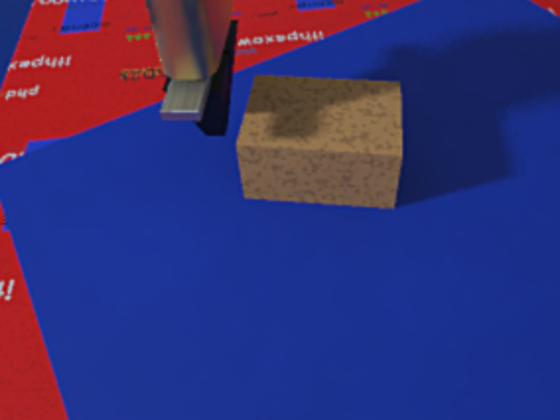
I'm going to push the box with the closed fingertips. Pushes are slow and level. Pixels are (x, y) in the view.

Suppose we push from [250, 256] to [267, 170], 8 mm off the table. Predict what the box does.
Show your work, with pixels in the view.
In the view, it goes mostly up.
The center of mass is at [322, 139]. Projected to the push's height, it's at [322, 156].
The push's line passes left of the center of mass.
Pushing up, left of the center of mass, turns it clockwise.
Answer: It slides, and turns clockwise by about 30° (seen from above).
